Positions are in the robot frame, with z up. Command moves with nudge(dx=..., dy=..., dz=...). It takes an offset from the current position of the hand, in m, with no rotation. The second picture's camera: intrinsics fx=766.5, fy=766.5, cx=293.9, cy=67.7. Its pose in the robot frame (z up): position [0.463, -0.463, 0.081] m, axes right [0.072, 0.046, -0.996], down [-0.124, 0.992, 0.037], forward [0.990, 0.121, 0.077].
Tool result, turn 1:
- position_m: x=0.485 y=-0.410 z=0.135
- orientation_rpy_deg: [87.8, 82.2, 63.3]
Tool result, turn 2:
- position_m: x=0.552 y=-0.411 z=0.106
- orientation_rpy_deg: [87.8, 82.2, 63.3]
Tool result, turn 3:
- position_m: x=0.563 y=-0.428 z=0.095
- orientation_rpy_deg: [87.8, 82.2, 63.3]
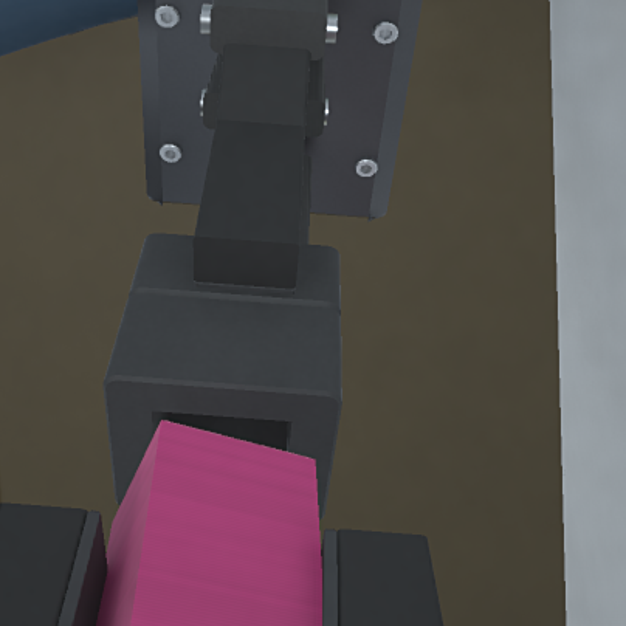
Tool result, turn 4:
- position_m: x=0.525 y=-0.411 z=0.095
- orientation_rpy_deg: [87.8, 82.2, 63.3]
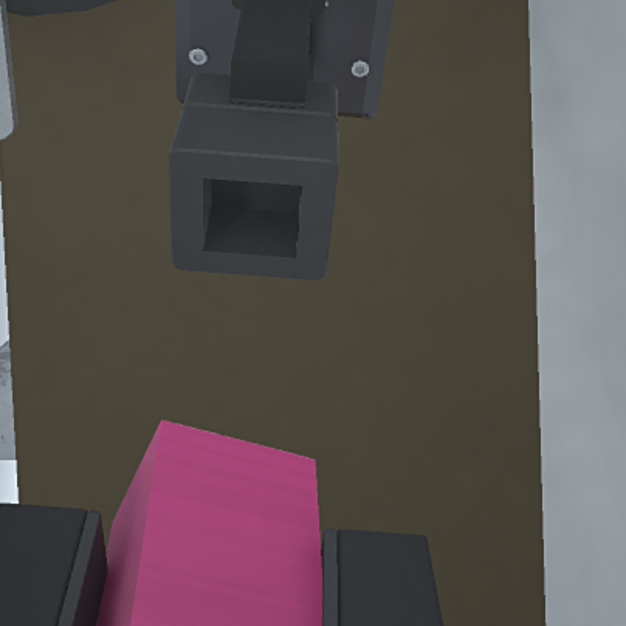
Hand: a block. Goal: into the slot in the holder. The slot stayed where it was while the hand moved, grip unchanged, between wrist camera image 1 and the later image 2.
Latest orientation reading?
[87.8, 82.2, 63.3]
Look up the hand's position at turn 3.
x=0.563 y=-0.428 z=0.095
